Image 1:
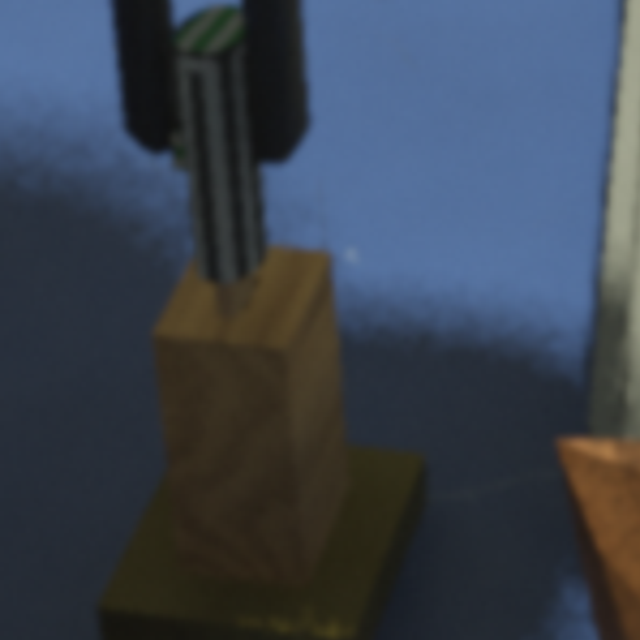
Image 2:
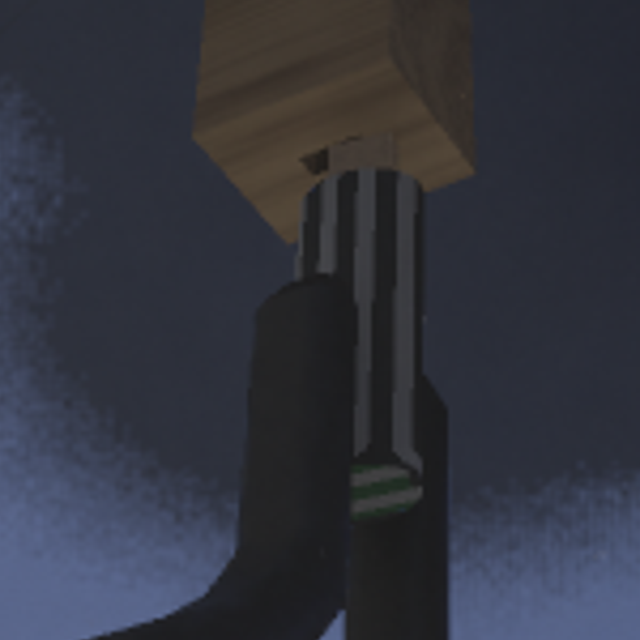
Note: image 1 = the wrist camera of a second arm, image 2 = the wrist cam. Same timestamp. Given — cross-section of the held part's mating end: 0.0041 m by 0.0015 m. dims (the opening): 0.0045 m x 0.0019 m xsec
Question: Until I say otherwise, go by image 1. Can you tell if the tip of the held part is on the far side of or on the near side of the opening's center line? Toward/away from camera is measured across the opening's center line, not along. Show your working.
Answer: Image 1: tip at (236, 304), opening at (243, 291)
Image 2: tip at (364, 146), opening at (336, 155)
Let g be the gap along the axis, d the offset away from image 1's camera, and s the offset to the right in image 1
s ≈ -0.7 mm
In image 1 it looks -1.0 mm out along the axis: 0.81 g + 0.58 d = -1.0
In image 2 it looks 1.8 mm across the axis (right is positive): -0.62 d - 0.78 s = 1.8
Solving: g = 0.2 mm, d = -2.0 mm
Answer: near side
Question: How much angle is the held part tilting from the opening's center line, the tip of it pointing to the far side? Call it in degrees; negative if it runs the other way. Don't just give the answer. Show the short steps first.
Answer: Tip at (236, 304)
20 mm back along its center line: (219, 102)
If it were straight, that would be at (216, 104)
The difference has a component of 1.4 px to the far side
At about 6.66 px/mm, that's 1.4 / 6.66 = 0.2 mm
Its tail end leans asin(0.2 / 20) = 1° that way, so its tip points to the near side
Answer: -1
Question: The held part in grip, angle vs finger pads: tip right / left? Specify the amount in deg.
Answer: 0 deg
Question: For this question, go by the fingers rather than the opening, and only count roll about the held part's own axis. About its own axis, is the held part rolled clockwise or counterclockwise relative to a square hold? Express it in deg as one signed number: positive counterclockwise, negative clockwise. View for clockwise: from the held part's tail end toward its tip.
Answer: -8
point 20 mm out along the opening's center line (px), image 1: (224, 92)
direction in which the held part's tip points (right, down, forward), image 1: [0.00, 0.85, 0.52]
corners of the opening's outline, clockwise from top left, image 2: (298, 158), (359, 134), (374, 153), (313, 176)
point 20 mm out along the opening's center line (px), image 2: (329, 404)
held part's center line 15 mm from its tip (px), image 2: (358, 328)
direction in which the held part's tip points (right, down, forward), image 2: [-0.04, -0.74, 0.67]
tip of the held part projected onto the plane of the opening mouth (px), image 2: (364, 144)
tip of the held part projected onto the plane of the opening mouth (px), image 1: (236, 306)
